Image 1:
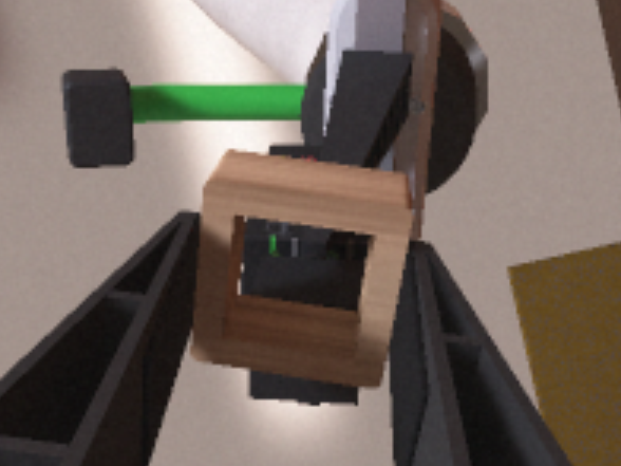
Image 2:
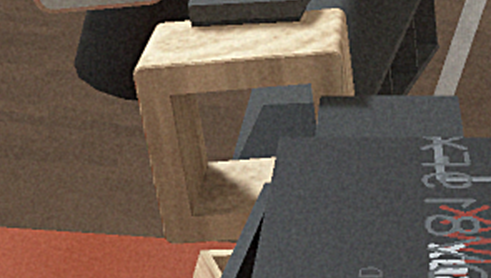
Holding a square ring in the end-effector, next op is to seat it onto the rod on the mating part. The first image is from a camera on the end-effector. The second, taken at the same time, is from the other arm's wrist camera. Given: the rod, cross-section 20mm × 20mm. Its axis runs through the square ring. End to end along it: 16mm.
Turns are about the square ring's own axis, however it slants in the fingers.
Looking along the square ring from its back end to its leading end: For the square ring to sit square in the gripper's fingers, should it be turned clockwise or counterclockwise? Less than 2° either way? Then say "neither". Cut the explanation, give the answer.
neither

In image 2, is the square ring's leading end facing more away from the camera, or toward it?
toward
